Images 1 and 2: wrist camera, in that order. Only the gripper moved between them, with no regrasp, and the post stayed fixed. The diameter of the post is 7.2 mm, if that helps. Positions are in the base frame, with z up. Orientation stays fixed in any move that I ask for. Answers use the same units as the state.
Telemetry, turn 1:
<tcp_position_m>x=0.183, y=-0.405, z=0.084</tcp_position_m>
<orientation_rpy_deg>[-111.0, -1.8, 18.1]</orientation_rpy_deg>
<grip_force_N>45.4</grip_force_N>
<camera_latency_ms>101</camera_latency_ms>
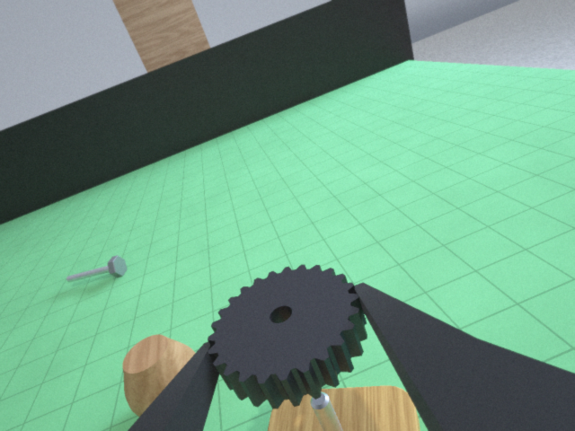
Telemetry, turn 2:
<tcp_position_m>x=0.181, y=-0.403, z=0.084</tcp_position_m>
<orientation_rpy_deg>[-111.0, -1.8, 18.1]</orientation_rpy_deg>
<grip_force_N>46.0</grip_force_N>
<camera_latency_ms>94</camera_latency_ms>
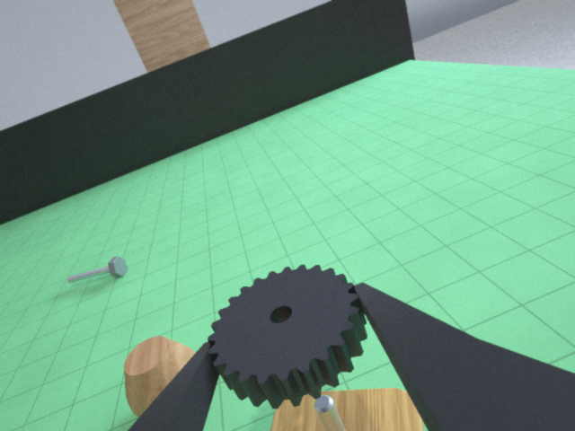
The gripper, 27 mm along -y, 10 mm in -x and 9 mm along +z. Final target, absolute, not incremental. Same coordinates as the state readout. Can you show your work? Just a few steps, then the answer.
Now at x=0.181, y=-0.403, z=0.084
Move by x=-0.010, y=-0.027, z=0.009
x: 0.181 - 0.010 = 0.171
y: -0.403 - 0.027 = -0.430
z: 0.084 + 0.009 = 0.093
Answer: x=0.171, y=-0.430, z=0.093
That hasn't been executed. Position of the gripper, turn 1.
x=0.183, y=-0.405, z=0.084
